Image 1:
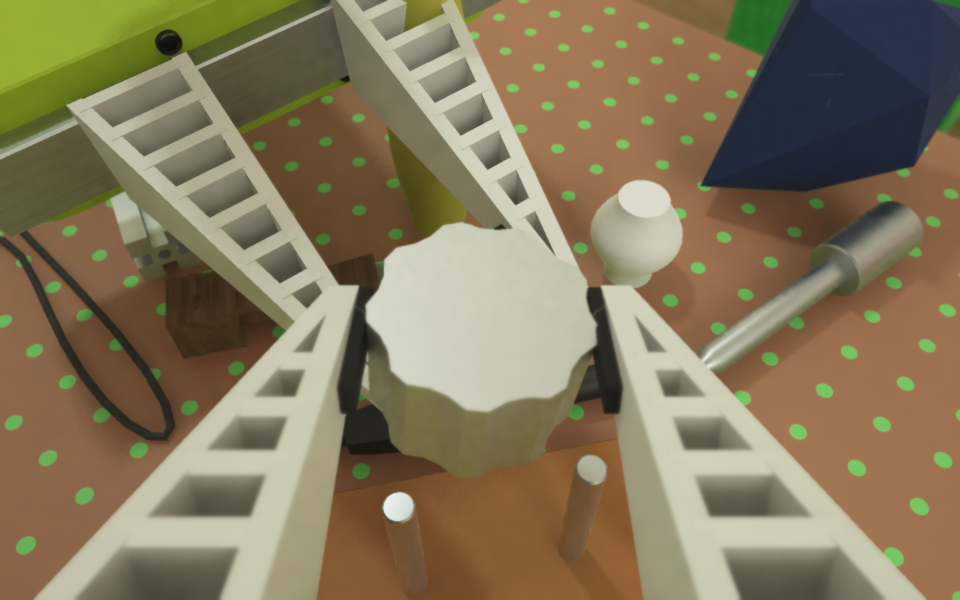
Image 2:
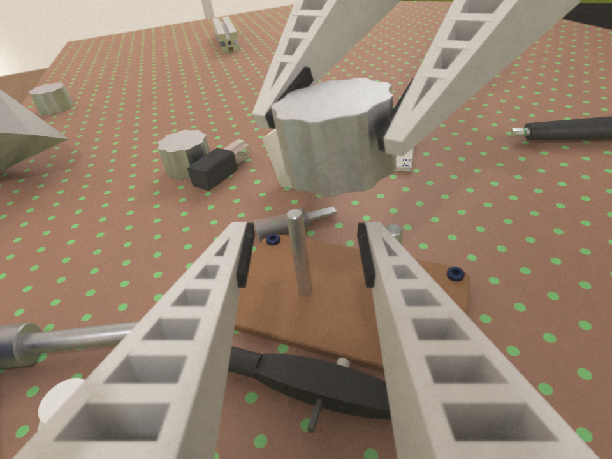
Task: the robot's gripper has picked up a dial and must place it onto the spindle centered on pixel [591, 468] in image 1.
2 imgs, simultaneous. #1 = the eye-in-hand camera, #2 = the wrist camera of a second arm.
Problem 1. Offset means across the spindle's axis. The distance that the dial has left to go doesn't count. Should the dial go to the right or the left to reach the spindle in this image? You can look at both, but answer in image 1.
The right

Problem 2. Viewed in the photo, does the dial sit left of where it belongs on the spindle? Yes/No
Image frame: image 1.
Yes

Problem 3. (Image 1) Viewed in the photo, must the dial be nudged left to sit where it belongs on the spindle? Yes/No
No

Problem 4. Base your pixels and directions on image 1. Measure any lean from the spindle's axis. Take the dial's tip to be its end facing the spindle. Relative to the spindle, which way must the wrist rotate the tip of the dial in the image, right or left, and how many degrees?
Right, 5 degrees

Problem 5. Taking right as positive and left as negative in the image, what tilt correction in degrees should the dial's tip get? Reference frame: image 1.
5°

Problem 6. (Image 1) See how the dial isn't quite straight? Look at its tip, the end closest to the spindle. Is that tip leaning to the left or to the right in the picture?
Left
